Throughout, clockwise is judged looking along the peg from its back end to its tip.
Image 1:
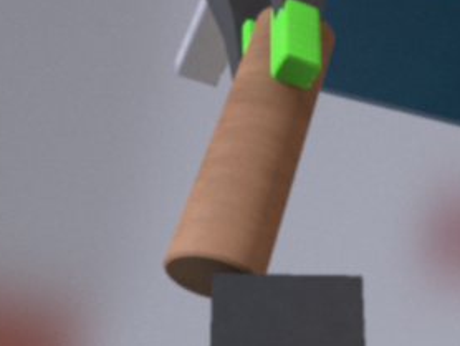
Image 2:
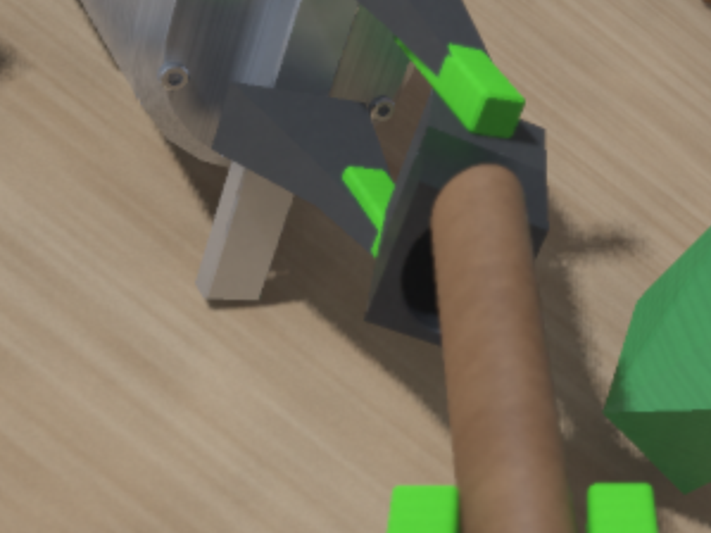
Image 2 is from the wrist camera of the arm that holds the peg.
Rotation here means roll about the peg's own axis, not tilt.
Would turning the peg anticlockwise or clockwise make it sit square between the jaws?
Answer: anticlockwise
